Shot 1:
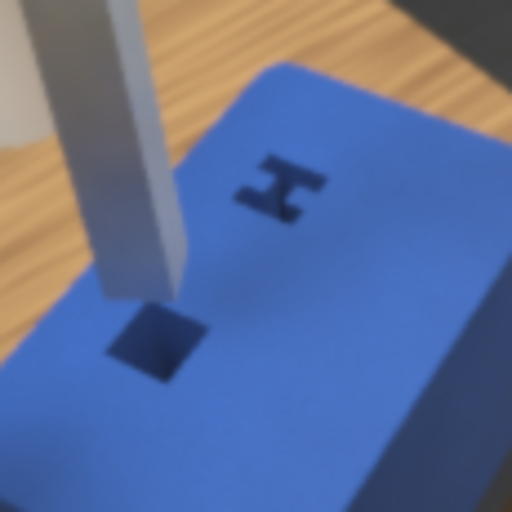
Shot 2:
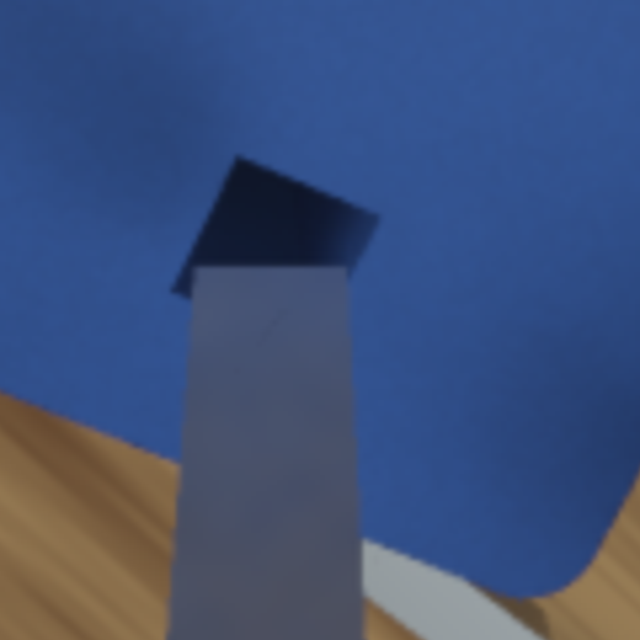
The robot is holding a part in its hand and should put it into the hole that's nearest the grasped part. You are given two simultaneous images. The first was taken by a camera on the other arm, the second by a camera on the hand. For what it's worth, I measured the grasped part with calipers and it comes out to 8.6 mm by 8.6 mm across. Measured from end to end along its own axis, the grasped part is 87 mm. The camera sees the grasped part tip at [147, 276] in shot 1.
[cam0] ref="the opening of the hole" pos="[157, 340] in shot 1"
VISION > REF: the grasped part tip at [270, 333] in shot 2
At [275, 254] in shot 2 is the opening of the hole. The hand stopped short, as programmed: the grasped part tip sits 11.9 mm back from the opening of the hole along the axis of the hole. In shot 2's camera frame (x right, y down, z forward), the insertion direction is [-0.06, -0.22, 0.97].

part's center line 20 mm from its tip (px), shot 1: [117, 155]
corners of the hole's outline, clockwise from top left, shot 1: [148, 298], [211, 328], [167, 384], [103, 352]
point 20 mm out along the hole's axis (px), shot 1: [133, 238]
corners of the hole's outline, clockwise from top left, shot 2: [237, 154], [382, 216], [313, 351], [170, 291]
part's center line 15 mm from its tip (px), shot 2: [269, 467]
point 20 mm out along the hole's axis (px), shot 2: [292, 404]
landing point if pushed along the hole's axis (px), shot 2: [262, 249]
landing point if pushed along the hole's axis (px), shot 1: [161, 335]
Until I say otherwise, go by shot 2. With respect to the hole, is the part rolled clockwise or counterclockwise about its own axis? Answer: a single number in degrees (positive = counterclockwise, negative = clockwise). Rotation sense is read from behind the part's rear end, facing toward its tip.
25.3
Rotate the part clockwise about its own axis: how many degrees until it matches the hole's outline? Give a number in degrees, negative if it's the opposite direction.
25.3
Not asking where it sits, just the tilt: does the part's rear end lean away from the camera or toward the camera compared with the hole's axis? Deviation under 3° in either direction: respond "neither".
neither
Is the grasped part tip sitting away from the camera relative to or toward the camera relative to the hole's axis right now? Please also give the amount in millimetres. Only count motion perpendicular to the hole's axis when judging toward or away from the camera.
0.4 mm toward
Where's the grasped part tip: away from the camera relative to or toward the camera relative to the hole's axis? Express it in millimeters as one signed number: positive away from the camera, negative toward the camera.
-0.4
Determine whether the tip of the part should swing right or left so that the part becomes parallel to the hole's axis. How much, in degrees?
2.9° left
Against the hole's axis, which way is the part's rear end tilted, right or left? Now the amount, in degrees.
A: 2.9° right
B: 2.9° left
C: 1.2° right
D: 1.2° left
B
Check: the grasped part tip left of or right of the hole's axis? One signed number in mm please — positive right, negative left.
-0.8
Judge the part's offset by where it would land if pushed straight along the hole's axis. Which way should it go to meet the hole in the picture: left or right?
Right
